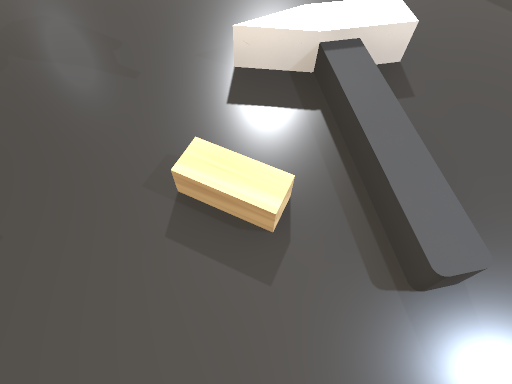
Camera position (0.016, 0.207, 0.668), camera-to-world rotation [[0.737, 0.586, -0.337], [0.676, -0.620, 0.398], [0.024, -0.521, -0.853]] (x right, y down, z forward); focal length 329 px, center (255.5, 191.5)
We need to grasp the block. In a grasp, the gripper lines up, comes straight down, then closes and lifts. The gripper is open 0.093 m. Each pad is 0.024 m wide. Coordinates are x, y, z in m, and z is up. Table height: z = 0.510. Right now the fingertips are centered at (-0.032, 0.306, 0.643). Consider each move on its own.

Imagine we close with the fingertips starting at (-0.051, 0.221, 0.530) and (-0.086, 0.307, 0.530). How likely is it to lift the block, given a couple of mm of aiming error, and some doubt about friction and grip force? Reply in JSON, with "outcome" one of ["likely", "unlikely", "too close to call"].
{"outcome": "too close to call"}

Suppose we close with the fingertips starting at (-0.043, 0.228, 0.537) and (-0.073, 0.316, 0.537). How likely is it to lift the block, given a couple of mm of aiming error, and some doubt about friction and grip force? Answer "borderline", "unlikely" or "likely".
unlikely

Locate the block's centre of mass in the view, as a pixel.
(233, 183)

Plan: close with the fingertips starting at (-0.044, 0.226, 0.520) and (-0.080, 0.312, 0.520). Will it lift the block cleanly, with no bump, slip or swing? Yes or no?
Yes

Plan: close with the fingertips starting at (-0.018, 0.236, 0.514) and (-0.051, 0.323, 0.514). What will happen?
It's held firmly, and lifts cleanly.

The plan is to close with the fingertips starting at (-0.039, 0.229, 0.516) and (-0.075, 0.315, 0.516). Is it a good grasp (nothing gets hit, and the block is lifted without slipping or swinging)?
Yes.

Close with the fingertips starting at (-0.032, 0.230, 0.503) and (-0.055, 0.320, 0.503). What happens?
A finger hits the table on the way in.
